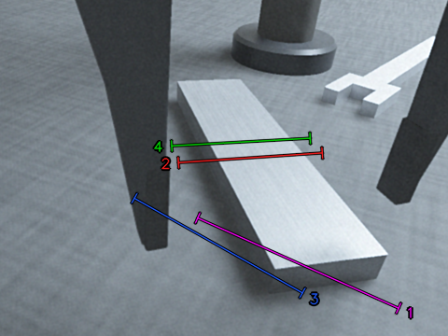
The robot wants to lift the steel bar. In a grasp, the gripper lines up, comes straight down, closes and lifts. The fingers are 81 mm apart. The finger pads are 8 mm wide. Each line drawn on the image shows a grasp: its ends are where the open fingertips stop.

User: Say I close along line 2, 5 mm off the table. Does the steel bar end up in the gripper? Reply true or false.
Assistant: true
